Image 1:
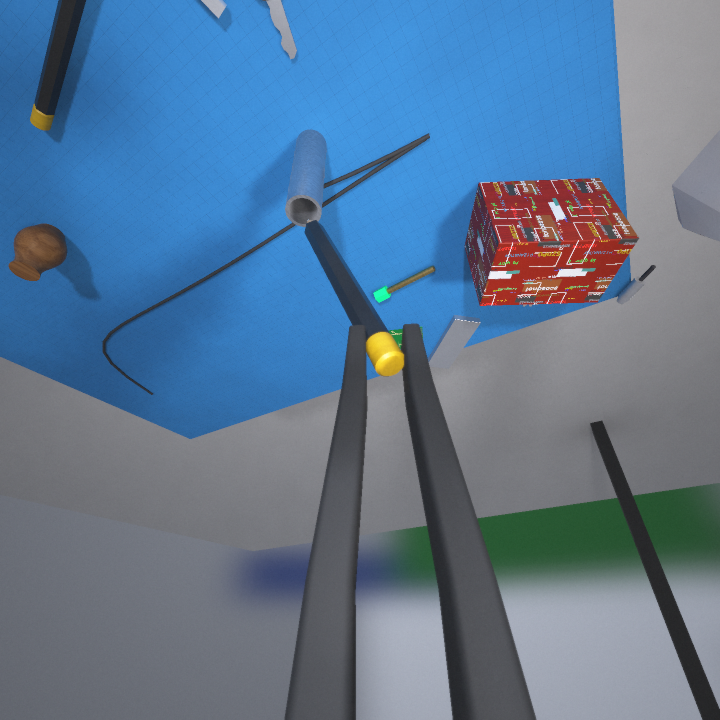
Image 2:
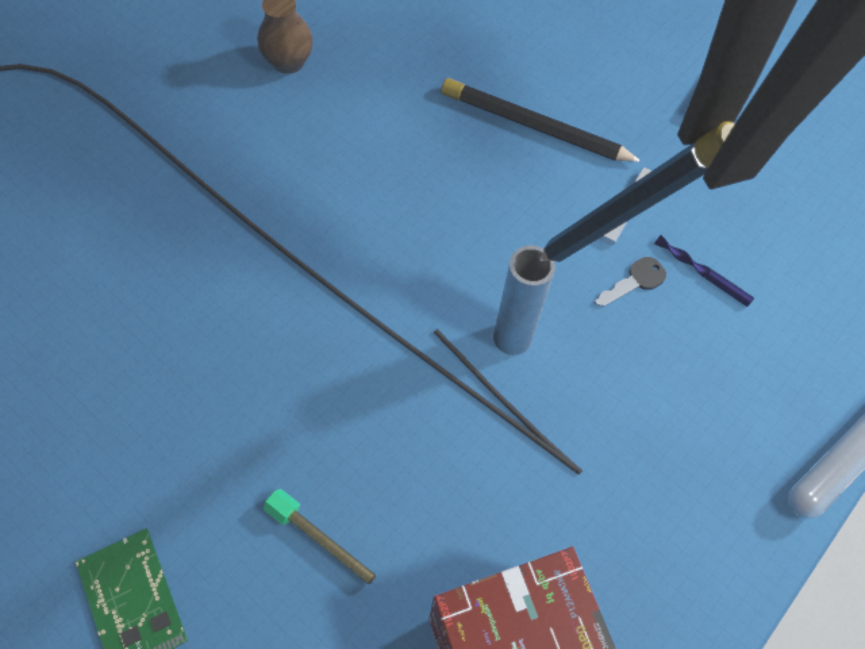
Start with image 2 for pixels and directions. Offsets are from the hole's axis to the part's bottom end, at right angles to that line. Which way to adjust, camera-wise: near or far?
Far.
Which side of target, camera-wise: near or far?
Near.
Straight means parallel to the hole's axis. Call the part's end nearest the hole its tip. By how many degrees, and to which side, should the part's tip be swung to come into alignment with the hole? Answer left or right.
20.5 degrees, right
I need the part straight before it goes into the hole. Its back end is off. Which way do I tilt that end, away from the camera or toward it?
Away from the camera.
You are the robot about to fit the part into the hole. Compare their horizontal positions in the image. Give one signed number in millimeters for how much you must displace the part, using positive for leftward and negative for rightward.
+3.2 mm
